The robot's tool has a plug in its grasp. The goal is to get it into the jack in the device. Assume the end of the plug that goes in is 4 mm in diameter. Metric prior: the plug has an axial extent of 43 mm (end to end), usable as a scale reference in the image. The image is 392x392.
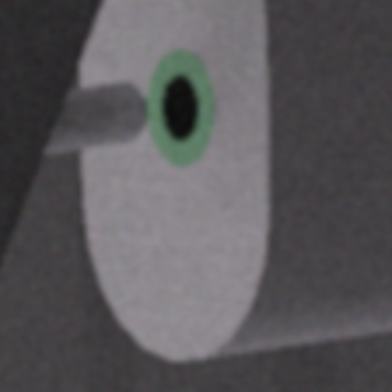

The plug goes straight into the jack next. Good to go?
Yes. It's lined up and straight, so guide it straight in.
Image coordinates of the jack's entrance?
(180, 108)
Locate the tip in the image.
(136, 111)
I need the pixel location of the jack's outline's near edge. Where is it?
(200, 105)
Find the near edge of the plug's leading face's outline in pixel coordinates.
(148, 109)
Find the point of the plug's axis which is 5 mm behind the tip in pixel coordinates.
(67, 119)
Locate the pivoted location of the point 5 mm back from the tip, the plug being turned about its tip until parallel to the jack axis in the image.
(67, 119)
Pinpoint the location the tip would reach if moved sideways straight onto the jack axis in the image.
(135, 113)
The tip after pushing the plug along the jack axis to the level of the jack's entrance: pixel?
(181, 105)
